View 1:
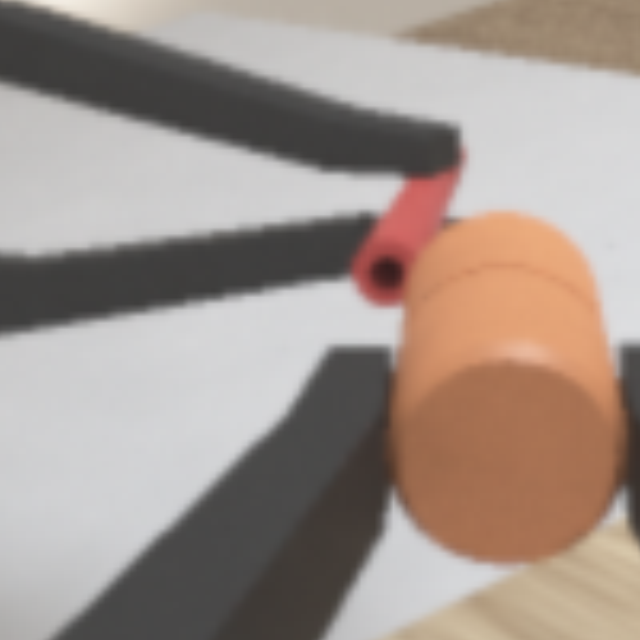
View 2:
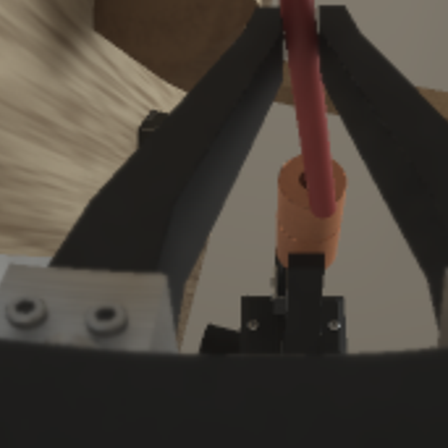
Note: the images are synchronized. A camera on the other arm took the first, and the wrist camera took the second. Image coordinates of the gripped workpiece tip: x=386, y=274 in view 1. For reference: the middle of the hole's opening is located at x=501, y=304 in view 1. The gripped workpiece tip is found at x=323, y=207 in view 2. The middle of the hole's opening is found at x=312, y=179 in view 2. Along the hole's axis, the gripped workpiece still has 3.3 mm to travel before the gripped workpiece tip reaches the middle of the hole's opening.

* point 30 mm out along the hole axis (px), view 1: x=498, y=227
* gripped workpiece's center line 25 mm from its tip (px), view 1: x=404, y=240
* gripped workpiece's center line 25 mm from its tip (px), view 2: x=316, y=153
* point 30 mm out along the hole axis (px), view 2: x=318, y=114
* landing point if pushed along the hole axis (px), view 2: x=322, y=213
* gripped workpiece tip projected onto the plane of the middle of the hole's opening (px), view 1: x=385, y=283
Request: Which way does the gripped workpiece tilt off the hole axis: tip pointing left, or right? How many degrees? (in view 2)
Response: 8° right
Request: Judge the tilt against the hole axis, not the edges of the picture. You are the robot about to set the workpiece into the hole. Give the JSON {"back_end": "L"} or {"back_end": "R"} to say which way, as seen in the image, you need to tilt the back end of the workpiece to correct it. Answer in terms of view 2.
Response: {"back_end": "R"}
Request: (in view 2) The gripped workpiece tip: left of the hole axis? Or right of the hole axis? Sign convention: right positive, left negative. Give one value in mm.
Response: 4
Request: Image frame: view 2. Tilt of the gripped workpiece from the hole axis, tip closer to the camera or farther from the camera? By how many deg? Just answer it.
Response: 1° closer
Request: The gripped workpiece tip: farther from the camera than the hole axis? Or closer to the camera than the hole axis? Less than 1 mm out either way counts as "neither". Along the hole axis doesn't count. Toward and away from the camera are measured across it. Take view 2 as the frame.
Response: closer
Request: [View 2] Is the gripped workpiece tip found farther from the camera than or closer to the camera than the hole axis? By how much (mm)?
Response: 12 mm closer
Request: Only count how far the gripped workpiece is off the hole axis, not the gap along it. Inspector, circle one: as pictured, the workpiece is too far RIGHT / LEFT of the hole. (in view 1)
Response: Left
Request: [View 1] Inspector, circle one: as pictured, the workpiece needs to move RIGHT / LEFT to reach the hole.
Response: Right
